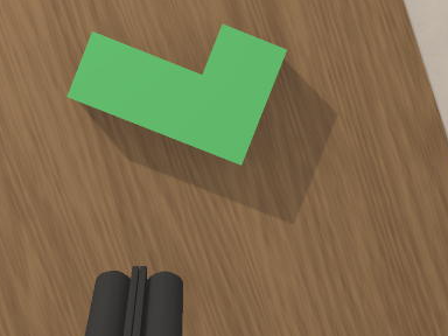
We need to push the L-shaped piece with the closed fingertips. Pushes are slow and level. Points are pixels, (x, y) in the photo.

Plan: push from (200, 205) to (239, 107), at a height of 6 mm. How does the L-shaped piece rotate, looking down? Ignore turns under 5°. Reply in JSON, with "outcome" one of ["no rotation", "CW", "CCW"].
{"outcome": "CCW"}
